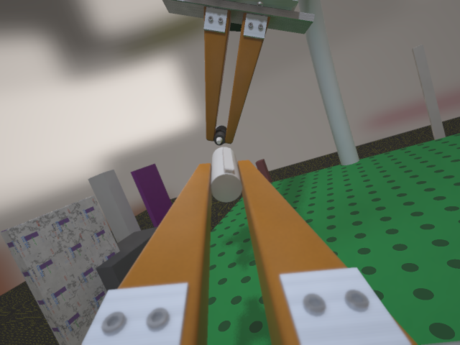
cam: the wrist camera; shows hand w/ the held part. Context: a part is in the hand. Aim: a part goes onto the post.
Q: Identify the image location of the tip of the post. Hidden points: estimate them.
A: [218, 142]

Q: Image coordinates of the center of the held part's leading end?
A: [223, 157]

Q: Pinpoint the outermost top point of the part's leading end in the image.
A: [223, 146]

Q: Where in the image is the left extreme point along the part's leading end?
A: [212, 158]

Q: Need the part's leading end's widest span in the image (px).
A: 23

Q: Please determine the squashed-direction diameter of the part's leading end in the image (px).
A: 22

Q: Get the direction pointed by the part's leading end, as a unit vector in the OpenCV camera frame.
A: [-0.05, -0.40, 0.92]

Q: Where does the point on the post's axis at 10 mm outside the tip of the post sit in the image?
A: [218, 144]

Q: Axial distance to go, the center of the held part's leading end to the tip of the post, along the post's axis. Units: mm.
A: Unclear from nearly end-on: probably 37 to 57 mm. A look from the side would help.

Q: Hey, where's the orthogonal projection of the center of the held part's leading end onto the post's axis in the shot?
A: [215, 155]

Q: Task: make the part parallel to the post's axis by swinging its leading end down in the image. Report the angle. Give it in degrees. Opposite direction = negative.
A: 6

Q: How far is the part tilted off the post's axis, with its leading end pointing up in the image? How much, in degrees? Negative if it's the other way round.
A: 6

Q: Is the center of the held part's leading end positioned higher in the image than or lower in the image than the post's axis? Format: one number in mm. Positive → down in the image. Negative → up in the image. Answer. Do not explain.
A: 1.4
